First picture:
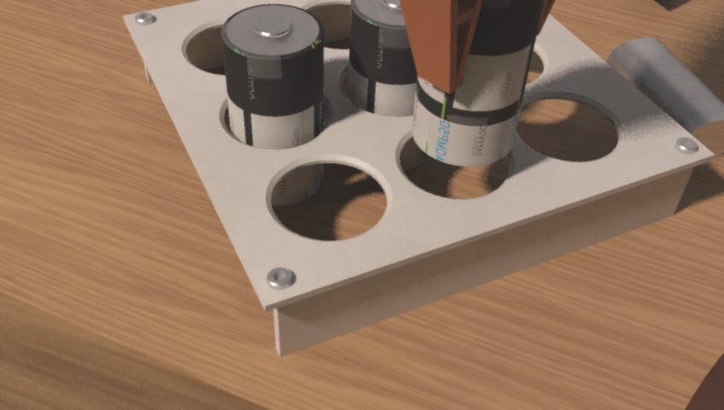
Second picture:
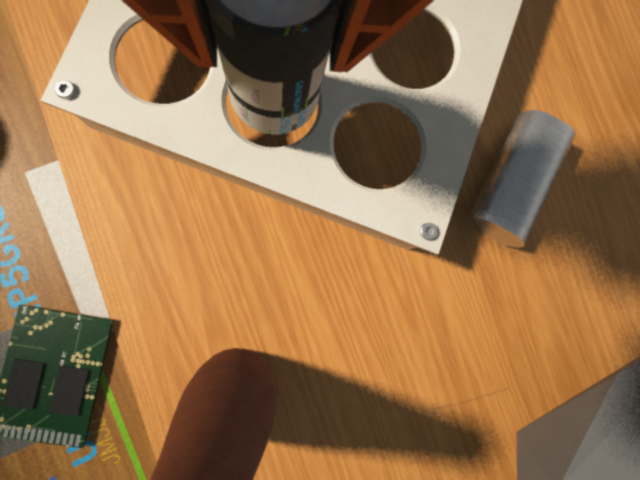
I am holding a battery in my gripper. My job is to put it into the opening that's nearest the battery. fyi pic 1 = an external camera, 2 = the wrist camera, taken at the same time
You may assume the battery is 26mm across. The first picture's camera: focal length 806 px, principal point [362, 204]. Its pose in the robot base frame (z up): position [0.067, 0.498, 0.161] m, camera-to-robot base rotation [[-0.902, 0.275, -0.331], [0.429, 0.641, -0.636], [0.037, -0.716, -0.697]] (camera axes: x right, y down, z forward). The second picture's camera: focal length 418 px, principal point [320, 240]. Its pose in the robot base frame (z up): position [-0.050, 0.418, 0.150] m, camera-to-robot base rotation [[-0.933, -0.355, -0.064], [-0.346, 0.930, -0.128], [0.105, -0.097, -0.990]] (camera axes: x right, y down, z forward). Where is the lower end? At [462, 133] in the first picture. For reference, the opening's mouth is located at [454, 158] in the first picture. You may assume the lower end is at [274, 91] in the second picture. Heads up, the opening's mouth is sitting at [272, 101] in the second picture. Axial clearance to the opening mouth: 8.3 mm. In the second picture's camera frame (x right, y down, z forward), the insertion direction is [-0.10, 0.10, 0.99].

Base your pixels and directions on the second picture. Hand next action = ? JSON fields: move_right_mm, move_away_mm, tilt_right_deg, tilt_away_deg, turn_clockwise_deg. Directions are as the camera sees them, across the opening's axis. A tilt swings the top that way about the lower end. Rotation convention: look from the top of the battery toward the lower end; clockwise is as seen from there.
{"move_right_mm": -0.6, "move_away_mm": 0.7, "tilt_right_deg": 0, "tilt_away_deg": 0, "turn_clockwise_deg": 0}
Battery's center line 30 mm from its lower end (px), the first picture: [478, 32]
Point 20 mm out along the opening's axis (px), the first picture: [464, 96]
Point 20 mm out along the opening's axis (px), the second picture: [271, 69]
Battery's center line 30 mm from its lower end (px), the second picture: [274, 31]
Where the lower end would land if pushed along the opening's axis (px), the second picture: [274, 103]
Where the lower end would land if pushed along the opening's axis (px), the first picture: [458, 158]

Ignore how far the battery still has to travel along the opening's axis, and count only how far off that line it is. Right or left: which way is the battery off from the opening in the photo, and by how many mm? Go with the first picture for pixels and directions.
Right, 1 mm

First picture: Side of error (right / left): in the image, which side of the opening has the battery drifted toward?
Right
